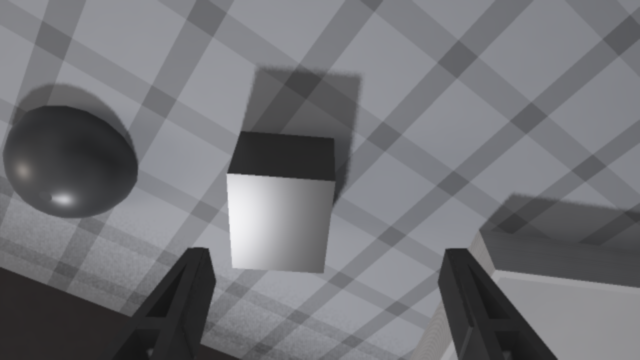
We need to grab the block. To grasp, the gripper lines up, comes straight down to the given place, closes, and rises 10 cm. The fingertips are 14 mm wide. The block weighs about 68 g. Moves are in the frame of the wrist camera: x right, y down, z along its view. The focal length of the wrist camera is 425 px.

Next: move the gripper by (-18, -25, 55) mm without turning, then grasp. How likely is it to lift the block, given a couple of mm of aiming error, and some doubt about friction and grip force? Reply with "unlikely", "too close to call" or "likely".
likely

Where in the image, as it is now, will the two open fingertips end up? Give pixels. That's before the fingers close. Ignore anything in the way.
(203, 178) and (359, 178)

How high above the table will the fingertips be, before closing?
25 mm

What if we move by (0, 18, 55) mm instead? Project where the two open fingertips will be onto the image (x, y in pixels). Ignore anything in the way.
(246, 280) and (403, 281)

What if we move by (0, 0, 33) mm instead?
(236, 246) and (414, 246)

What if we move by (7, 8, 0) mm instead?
(237, 293) and (465, 293)

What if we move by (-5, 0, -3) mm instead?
(193, 266) and (426, 267)

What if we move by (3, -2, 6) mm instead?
(228, 253) and (445, 254)

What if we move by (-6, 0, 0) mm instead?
(191, 264) and (419, 265)

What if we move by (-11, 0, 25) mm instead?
(200, 250) and (389, 250)
